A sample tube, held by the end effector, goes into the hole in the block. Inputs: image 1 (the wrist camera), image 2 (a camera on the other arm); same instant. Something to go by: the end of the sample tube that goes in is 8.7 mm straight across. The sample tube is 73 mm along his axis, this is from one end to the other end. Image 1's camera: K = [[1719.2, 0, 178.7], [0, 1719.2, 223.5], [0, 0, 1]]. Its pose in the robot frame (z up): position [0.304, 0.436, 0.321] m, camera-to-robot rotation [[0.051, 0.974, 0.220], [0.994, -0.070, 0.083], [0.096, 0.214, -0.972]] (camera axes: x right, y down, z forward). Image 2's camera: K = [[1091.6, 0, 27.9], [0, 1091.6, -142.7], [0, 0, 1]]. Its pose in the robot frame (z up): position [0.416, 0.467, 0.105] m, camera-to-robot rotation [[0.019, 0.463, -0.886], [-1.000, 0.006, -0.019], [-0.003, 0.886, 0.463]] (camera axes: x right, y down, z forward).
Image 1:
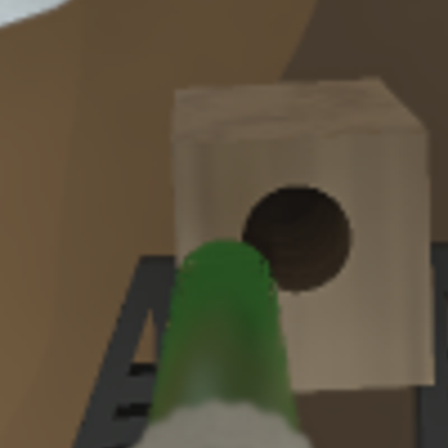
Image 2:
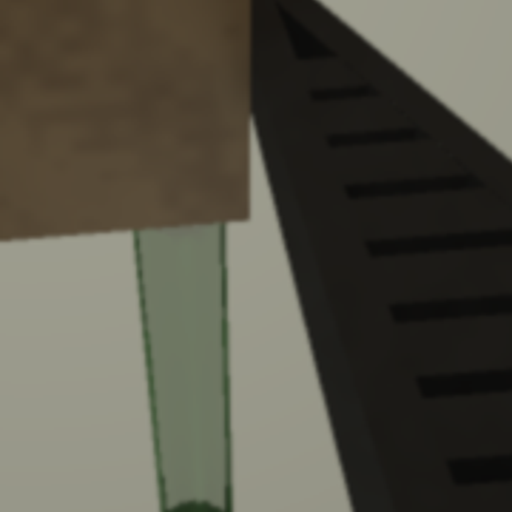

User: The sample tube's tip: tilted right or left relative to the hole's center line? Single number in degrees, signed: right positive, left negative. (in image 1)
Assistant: +1
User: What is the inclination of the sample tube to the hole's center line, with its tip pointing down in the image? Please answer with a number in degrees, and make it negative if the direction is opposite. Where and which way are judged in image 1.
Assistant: +4
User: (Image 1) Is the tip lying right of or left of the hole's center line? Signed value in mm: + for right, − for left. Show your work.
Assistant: Tip at (224, 287), hole at (296, 239)
Gap along the axis ≈ 11.1 mm
Pushed straight in, it lands at (222, 259)
Its miss has a component of 74.2 px left
Scale that way ≈ 10.87 px/mm
Offset = 74.2 / 10.87 = 6.8 mm
Answer: -6.8
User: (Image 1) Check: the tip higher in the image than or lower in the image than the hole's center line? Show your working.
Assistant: Tip at (224, 287), hole at (296, 239)
Gap along the axis ≈ 11.1 mm
Pushed straight in, it lands at (222, 259)
Its miss has a component of 20.2 px down in the image
Scale that way ≈ 10.63 px/mm
Offset = 20.2 / 10.63 = 1.9 mm
Answer: Lower
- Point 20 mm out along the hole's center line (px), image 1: (311, 290)
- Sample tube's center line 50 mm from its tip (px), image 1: (222, 436)
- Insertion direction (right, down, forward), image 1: [0.01, -0.20, 0.98]
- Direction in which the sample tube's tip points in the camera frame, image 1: [0.03, -0.13, 0.99]
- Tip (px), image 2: (177, 200)
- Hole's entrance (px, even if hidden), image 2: (92, 103)
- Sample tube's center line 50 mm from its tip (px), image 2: (194, 486)
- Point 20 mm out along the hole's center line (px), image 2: (106, 260)
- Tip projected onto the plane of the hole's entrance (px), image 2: (173, 108)
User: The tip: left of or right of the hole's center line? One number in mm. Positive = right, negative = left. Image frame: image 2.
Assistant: +7.0
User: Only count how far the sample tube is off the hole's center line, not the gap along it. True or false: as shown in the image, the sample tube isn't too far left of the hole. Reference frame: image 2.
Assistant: True
